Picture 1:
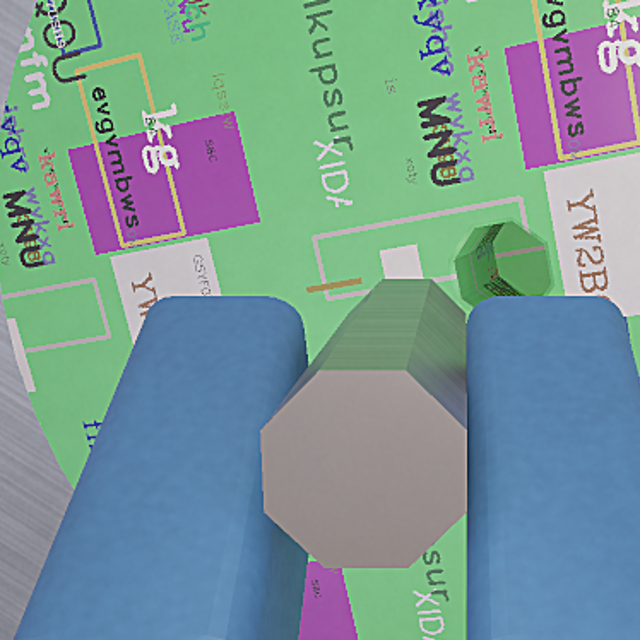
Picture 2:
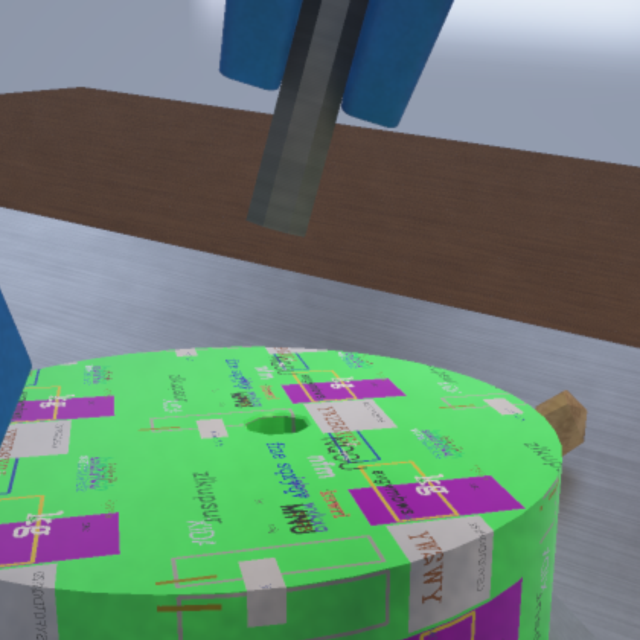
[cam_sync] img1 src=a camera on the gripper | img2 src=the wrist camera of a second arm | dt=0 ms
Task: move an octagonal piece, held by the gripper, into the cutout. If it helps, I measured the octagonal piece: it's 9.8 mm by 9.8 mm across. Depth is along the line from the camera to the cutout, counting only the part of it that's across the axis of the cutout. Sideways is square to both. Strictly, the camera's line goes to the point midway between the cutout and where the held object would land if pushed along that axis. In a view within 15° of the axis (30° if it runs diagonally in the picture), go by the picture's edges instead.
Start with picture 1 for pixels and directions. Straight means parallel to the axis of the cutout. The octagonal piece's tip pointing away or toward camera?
away

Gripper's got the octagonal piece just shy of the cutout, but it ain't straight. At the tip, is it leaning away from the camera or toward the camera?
Away

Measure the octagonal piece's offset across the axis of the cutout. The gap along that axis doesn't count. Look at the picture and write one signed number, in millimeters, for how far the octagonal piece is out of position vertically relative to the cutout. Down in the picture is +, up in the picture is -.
+1 mm
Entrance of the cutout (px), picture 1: (501, 272)
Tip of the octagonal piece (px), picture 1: (407, 337)
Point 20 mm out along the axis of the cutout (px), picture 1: (451, 301)
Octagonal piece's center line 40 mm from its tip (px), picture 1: (370, 453)
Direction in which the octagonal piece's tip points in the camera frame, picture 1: [0.00, -0.25, 0.97]
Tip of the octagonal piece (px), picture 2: (275, 227)
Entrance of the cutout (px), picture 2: (277, 423)
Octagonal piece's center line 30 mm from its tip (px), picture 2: (324, 44)
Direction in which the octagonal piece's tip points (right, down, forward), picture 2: [-0.28, 0.94, 0.18]
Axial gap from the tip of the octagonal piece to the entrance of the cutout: 34 mm
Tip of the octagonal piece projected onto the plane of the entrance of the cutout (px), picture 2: (277, 424)
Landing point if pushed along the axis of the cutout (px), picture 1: (502, 279)

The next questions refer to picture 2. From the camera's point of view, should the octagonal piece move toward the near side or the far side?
Toward the far side.
